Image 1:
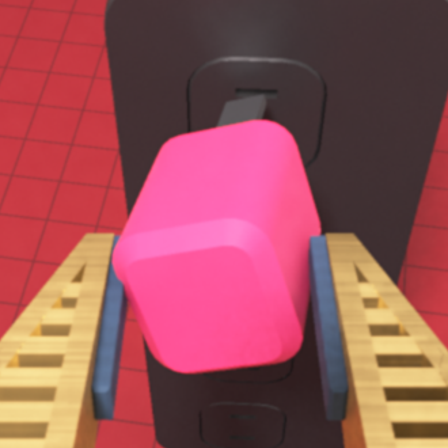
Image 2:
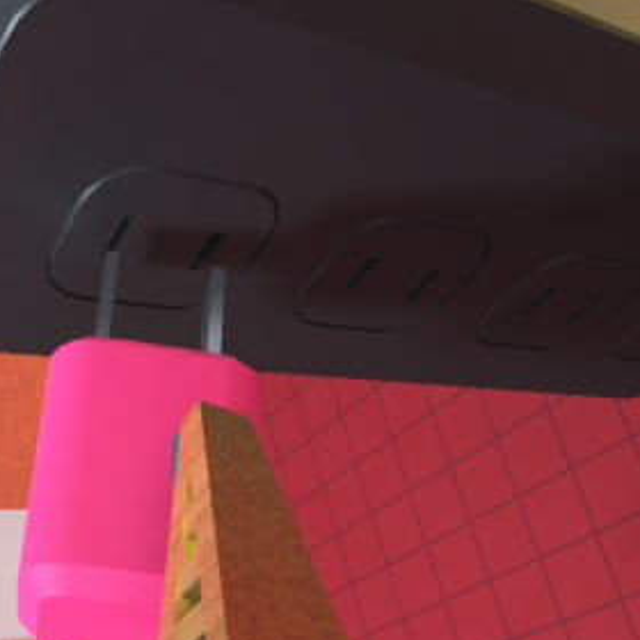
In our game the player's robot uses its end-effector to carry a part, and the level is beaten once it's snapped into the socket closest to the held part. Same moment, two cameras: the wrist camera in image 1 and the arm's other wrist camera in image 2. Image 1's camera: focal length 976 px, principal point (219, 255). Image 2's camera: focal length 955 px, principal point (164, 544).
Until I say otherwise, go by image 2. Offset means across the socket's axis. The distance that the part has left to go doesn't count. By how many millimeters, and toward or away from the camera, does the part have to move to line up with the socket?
1.8 mm away from the camera.

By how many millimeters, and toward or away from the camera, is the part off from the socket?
1.8 mm toward the camera.

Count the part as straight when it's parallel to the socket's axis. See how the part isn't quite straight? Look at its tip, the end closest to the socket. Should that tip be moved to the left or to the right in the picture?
Left

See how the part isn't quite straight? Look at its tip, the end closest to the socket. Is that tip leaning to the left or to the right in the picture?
Right

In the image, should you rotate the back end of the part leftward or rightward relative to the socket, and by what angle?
Rightward, 19°

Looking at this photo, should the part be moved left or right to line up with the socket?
It should be moved right.

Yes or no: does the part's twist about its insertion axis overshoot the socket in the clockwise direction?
No

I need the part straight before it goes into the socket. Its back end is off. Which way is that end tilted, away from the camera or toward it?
Toward the camera.

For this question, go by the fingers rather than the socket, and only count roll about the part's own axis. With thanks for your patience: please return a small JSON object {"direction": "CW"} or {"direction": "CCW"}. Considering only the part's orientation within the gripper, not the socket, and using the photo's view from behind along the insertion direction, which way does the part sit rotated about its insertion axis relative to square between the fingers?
{"direction": "CCW"}

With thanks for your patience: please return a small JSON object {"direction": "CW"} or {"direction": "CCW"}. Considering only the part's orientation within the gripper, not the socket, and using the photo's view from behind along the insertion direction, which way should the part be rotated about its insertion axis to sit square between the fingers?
{"direction": "CW"}

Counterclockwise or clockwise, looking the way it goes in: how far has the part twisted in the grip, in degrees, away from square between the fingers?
counterclockwise, 18 degrees
